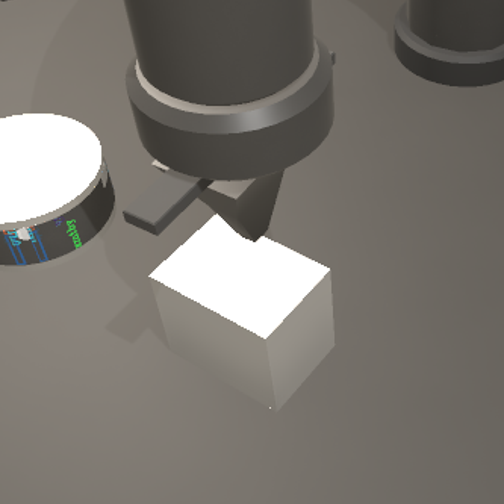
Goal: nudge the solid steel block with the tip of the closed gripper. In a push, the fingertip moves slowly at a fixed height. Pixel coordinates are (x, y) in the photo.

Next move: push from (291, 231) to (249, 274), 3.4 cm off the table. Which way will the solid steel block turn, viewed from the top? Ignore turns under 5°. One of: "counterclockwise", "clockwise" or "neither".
counterclockwise
